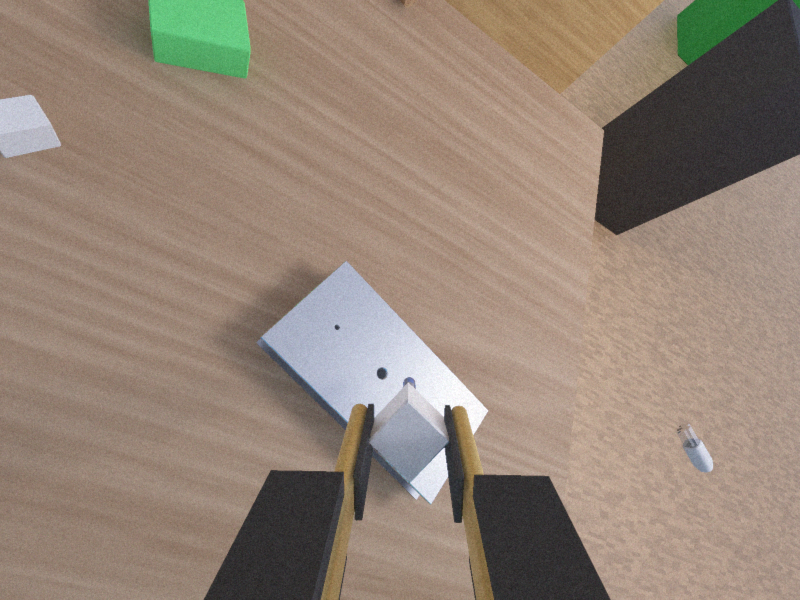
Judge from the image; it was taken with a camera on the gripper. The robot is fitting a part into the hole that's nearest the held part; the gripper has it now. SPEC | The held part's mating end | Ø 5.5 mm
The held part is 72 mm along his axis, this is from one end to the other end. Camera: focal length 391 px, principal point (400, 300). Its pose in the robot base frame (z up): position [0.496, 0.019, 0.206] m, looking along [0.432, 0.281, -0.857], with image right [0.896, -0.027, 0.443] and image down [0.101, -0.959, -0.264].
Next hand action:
Tilt the part's back end 10.3° toward the top of the picture and 30.7° away from the viewer, pivoting on its tip. Move the part 7.2 mm toward the top of the picture and 4.4 mm away from the viewer. Then slide it straight in.

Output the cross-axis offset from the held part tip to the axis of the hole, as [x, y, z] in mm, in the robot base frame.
[2.8, 7.9, 0.0]

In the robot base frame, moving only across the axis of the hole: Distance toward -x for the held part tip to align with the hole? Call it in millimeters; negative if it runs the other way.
-2.8

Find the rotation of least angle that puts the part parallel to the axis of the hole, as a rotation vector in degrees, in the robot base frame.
[-17, 28, 0]

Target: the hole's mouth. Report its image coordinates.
(382, 373)

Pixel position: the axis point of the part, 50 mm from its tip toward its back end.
(409, 416)

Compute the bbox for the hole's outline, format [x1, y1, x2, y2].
[377, 367, 387, 378]

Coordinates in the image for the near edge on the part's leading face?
(403, 383)

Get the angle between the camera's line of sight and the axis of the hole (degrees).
24.5°

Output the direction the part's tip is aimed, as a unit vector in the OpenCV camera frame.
[0.03, 0.00, 1.00]

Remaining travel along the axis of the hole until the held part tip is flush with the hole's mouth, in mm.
35.8 mm

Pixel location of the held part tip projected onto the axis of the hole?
(414, 365)

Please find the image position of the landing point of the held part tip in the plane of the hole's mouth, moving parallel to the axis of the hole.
(377, 388)
